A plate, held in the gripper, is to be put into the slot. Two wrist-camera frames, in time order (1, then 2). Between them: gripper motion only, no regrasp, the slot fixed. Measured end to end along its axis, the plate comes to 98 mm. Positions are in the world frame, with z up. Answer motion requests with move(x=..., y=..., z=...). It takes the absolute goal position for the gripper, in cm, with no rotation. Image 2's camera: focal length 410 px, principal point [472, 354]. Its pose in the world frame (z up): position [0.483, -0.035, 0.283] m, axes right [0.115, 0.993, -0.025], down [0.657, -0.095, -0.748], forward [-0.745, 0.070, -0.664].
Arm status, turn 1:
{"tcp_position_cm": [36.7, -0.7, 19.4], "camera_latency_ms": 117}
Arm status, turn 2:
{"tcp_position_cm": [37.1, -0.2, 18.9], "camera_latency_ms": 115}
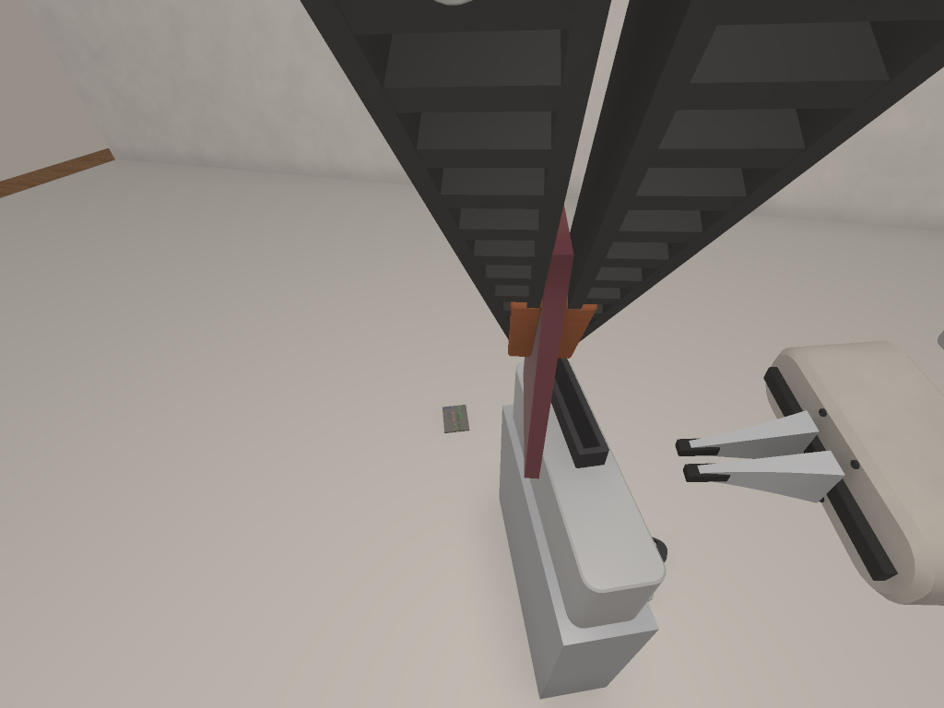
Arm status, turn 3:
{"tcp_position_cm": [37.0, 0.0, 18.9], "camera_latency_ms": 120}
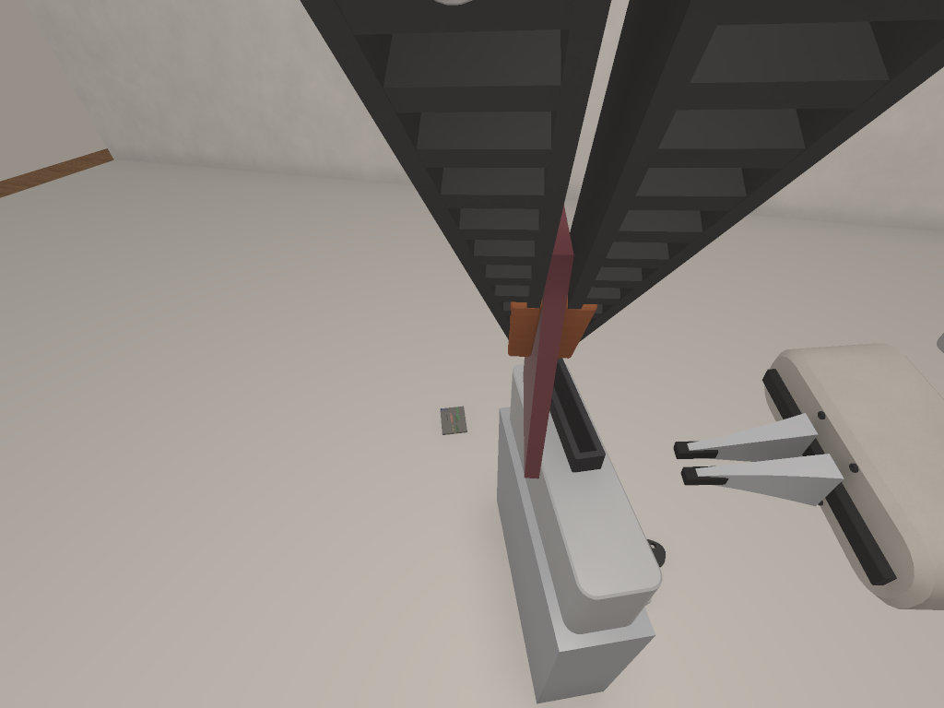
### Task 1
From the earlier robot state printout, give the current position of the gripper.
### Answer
[37.0, 0.0, 18.9]
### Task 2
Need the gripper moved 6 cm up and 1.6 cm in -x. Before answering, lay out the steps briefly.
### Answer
Now at [37.0, 0.0, 18.9]
Move by [-1.6, 0.0, 6.0]
x: 37.0 - 1.6 = 35.4
y: 0.0 + 0.0 = 0.0
z: 18.9 + 6.0 = 24.9
Answer: move(x=35.4, y=0.0, z=24.9)
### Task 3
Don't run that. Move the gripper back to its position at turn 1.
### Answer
move(x=36.7, y=-0.7, z=19.4)
